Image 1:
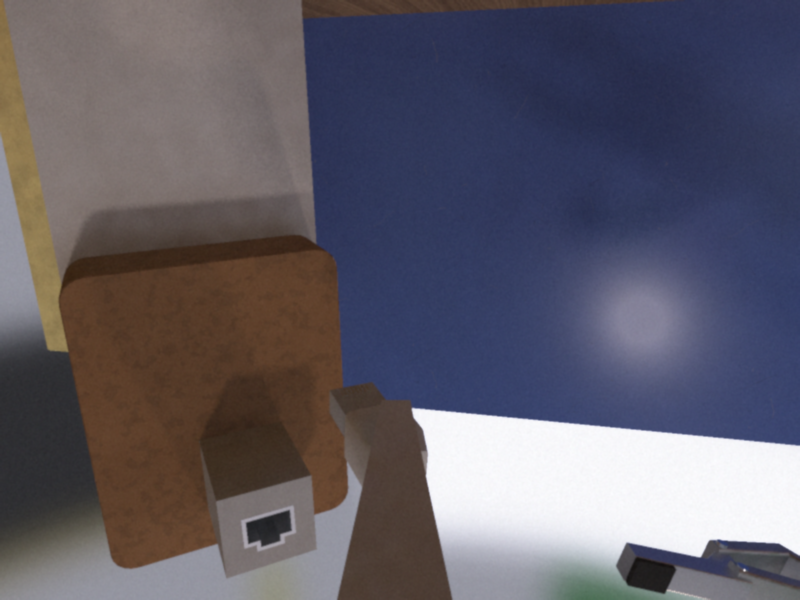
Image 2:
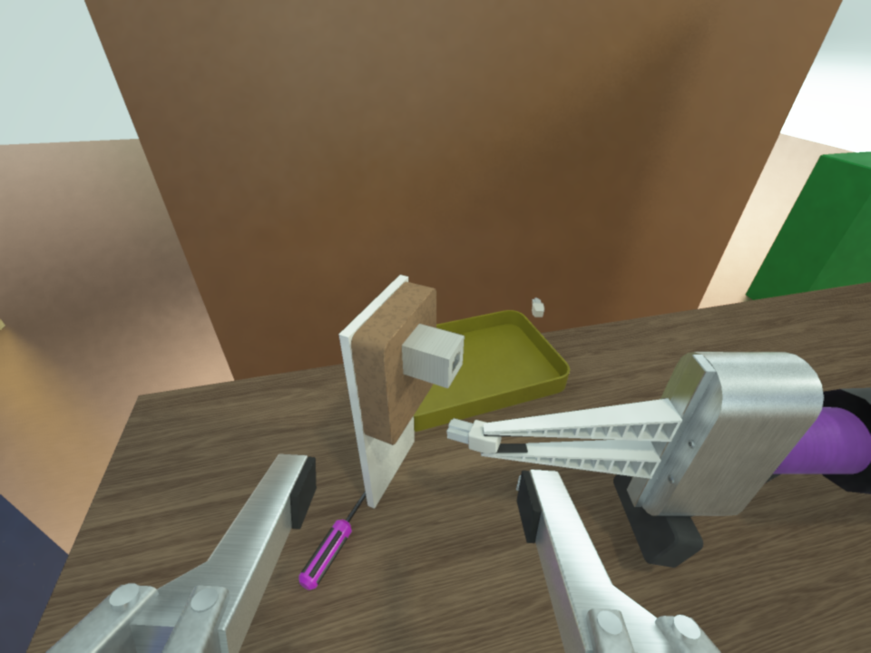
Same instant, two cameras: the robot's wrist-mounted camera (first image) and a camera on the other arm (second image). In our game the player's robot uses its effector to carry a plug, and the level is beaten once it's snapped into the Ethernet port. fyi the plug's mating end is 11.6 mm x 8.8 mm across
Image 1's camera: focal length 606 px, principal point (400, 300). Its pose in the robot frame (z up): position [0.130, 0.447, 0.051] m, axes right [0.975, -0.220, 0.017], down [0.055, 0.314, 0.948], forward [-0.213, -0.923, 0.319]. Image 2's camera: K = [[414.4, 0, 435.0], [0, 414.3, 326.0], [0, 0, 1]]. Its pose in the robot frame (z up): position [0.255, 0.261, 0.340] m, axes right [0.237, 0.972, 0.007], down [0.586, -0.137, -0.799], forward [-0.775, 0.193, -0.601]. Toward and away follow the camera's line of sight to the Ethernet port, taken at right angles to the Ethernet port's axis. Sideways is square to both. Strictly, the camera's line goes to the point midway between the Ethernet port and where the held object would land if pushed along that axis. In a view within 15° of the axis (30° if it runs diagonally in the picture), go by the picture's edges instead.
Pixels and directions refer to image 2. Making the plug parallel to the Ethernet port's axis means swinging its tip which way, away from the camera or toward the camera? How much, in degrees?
Toward, 4 deg

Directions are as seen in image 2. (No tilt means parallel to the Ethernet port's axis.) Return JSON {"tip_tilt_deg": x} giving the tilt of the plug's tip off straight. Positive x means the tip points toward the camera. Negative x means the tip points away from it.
{"tip_tilt_deg": -4}

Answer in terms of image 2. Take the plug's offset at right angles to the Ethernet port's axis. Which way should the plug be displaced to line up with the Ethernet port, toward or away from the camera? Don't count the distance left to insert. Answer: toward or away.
toward

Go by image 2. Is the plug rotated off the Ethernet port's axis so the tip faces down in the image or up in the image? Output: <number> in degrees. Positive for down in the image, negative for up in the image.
4

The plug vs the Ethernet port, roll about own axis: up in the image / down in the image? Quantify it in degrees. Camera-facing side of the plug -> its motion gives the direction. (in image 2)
Up, 2 deg
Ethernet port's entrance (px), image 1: (269, 526)
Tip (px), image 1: (350, 396)
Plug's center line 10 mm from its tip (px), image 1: (365, 417)
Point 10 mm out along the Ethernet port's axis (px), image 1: (278, 550)
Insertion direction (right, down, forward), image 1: [-0.42, -0.28, 0.86]
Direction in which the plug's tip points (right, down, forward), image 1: [-0.42, -0.38, 0.82]
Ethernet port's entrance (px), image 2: (456, 362)
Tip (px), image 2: (450, 428)
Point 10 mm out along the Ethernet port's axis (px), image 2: (470, 366)
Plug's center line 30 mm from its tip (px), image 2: (494, 440)
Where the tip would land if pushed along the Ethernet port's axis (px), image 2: (441, 424)
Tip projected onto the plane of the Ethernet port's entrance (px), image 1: (342, 386)

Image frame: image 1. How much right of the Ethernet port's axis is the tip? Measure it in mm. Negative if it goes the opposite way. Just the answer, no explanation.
34.4

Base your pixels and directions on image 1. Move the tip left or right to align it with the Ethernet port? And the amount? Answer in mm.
Left, 34.4 mm
